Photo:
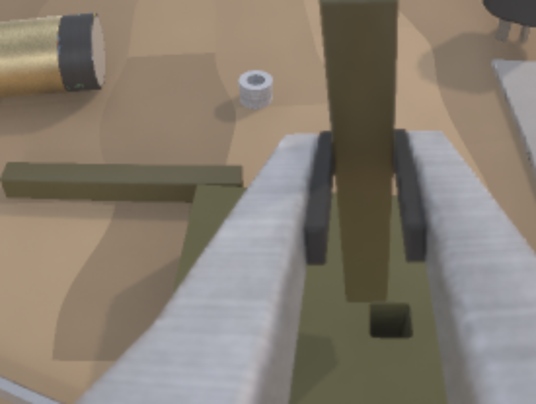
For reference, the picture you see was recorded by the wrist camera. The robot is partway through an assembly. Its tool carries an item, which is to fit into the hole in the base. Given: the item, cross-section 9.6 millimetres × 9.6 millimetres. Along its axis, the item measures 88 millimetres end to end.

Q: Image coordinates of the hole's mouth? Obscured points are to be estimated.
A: (390, 319)
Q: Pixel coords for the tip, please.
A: (366, 283)
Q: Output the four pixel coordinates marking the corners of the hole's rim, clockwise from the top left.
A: (369, 302), (409, 303), (412, 338), (370, 337)
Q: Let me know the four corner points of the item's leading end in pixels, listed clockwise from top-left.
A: (345, 266), (386, 265), (387, 302), (345, 302)
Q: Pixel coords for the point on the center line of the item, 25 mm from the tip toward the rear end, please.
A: (365, 231)
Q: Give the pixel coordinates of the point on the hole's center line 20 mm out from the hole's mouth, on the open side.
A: (402, 271)
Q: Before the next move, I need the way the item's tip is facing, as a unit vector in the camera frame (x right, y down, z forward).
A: [0.07, 0.64, 0.76]
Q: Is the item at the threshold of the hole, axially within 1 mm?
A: no
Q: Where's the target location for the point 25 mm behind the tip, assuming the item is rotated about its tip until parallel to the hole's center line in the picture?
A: (378, 212)
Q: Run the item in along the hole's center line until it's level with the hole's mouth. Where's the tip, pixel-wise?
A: (361, 310)
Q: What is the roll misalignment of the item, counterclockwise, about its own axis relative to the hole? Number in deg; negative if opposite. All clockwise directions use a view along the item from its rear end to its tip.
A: 0
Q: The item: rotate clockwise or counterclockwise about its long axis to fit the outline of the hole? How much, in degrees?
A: 0 degrees
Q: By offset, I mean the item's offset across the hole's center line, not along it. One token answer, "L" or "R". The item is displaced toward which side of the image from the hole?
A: L
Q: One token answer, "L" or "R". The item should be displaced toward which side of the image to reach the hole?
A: R
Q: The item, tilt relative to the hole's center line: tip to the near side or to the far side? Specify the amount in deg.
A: 12 degrees to the far side
